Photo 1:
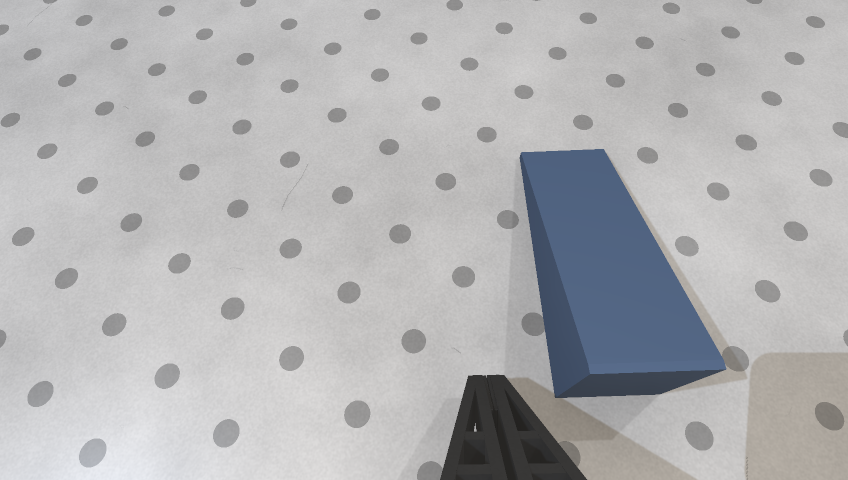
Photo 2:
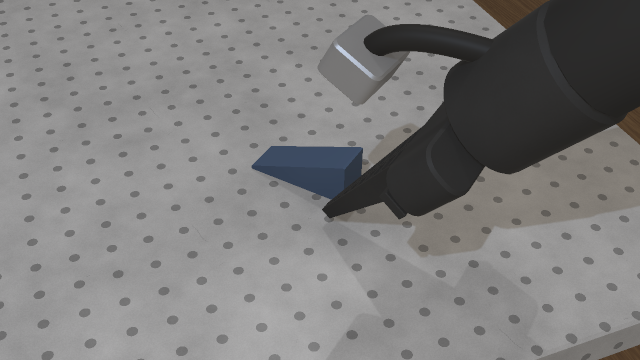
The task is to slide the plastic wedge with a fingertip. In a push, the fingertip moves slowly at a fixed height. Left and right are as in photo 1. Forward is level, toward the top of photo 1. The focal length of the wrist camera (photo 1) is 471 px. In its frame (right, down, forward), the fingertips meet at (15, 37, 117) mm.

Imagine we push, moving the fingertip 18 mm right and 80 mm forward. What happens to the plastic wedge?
It slides along with almost no turn.
